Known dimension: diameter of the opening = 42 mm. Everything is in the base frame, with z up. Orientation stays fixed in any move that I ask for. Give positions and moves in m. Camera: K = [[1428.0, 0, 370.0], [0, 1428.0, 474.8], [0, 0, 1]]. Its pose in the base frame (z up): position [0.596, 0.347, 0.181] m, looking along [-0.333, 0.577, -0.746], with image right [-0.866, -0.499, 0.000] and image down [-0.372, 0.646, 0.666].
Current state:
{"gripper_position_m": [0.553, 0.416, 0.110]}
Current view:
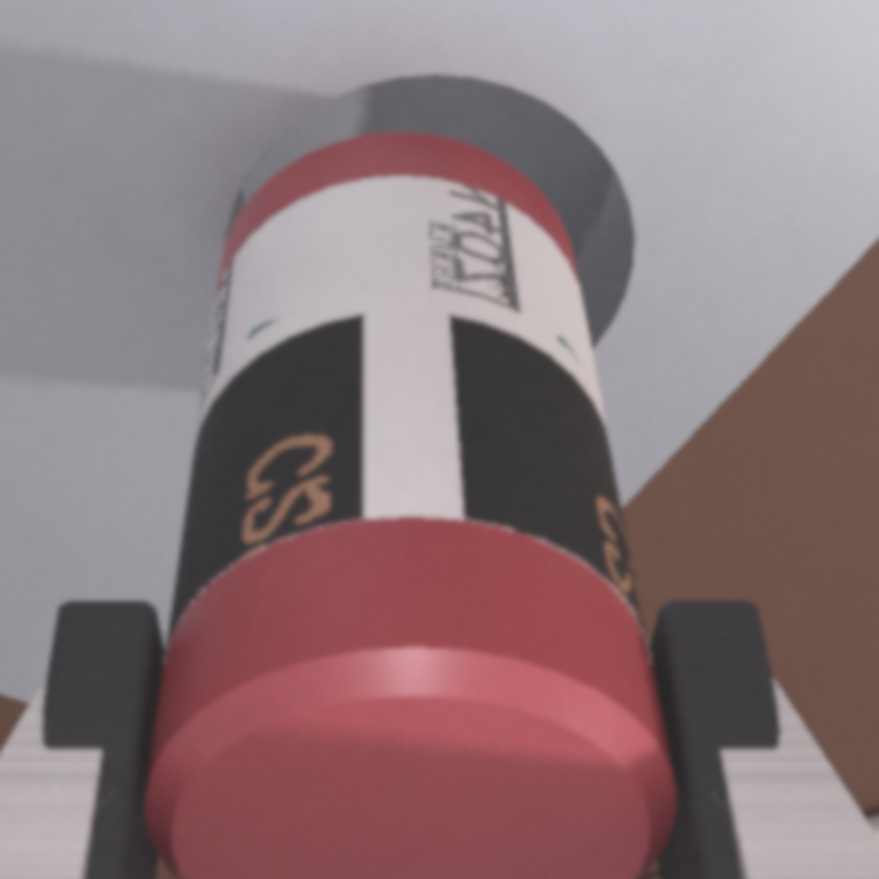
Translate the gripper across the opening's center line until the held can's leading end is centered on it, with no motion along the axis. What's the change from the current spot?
[-0.003, -0.002, 0.000]
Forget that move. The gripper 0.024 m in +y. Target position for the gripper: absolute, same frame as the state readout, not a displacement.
[0.553, 0.440, 0.110]
